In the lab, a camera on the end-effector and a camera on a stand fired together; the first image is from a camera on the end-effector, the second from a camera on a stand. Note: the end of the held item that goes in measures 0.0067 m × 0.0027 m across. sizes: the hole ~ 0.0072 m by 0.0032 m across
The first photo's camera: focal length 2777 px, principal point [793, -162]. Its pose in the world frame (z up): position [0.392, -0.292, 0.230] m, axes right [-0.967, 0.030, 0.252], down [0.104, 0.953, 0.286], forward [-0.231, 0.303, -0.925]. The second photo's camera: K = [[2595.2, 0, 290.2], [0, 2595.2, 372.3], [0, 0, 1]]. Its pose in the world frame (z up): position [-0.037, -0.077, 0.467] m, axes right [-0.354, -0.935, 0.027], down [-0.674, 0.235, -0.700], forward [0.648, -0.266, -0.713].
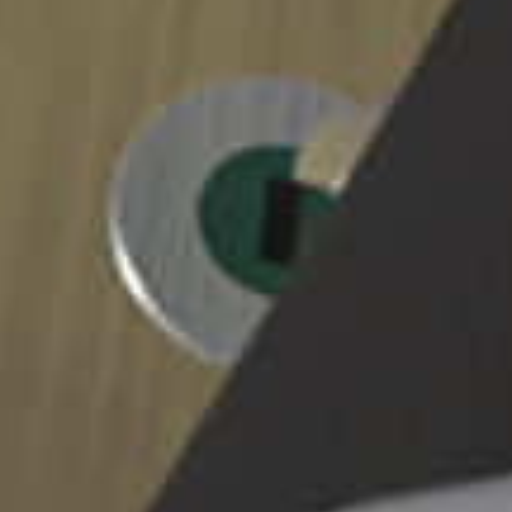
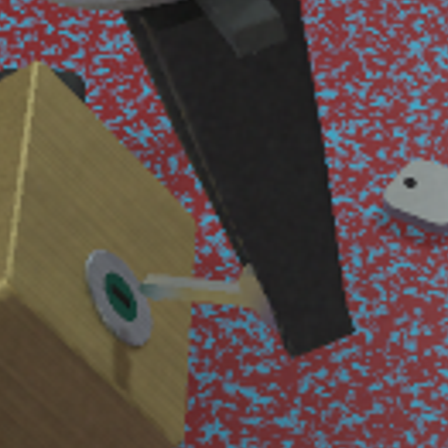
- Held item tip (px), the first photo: [310, 177]
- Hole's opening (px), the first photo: [283, 222]
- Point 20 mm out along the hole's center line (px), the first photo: [367, 80]
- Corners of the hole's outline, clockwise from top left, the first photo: [267, 174], [310, 183], [300, 270], [256, 261]
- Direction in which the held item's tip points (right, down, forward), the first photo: [-0.79, 0.50, 0.35]
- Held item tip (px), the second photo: [142, 286]
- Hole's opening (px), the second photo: [120, 296]
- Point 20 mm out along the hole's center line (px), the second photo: [189, 261]
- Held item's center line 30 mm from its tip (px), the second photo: [242, 296]
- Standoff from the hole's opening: 6 mm
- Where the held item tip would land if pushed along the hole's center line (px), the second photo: [121, 297]
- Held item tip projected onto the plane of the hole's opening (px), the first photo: [285, 220]
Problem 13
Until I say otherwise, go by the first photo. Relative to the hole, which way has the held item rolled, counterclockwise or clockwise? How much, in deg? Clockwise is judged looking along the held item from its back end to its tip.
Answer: 0°
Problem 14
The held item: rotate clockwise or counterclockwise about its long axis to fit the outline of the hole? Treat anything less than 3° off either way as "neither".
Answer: neither
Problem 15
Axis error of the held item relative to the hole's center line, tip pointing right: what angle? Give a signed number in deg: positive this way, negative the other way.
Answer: -23
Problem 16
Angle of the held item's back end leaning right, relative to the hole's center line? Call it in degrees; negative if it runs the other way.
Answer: 23
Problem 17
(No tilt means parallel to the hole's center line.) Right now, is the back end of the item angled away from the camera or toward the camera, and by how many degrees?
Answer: Away from the camera, 20 degrees
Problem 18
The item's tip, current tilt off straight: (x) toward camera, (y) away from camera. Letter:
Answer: x
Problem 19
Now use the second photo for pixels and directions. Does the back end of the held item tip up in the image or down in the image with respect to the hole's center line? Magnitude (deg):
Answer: Down, 24°
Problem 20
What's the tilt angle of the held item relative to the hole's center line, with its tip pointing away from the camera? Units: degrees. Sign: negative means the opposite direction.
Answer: 19
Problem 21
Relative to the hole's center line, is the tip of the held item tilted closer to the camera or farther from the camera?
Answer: Farther
